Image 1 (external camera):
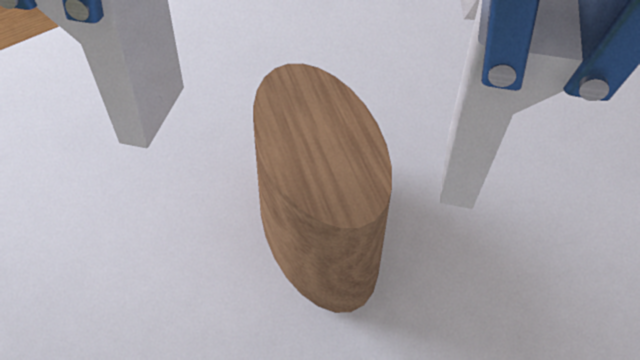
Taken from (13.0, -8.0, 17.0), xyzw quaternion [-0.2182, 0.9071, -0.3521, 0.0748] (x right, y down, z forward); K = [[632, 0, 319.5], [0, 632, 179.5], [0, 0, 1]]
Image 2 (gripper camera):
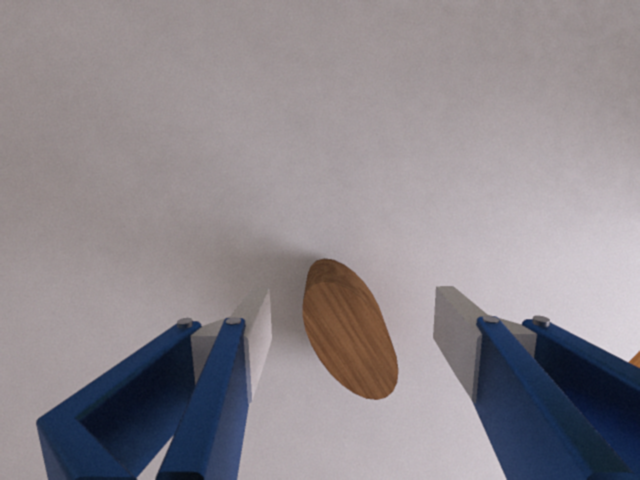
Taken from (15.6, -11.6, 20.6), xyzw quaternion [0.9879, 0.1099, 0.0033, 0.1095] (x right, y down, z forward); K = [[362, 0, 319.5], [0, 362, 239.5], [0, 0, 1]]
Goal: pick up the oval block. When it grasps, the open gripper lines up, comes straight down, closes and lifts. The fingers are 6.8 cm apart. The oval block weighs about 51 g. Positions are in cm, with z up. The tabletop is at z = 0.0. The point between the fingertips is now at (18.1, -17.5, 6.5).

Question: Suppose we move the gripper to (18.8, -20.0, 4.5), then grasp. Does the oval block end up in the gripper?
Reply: No.
